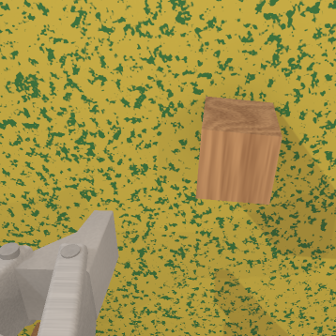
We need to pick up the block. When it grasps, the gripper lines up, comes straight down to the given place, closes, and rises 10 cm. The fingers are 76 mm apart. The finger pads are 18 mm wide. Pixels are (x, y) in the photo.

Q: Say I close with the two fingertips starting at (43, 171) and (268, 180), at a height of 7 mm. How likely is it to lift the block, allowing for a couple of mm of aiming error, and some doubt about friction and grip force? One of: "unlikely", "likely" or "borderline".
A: unlikely
